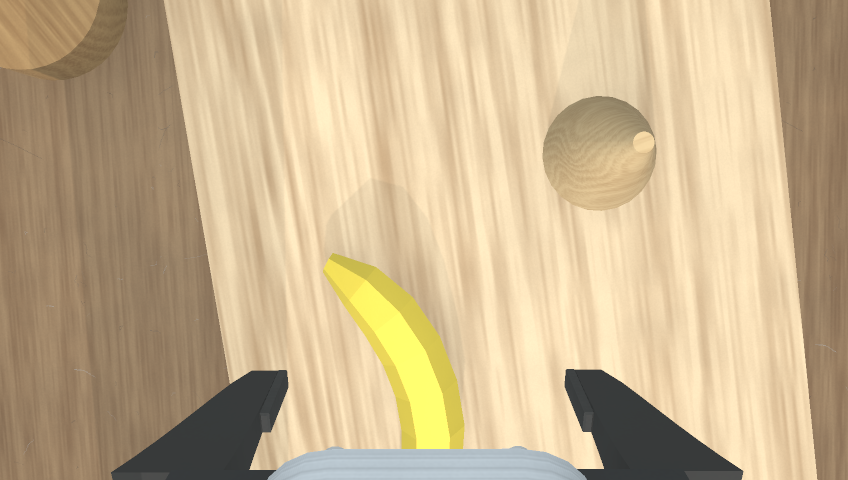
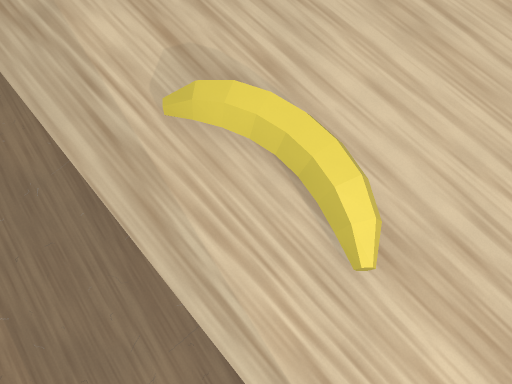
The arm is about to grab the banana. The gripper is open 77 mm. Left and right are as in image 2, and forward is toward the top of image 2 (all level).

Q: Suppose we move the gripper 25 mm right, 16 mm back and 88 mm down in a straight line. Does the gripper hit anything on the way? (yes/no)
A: no
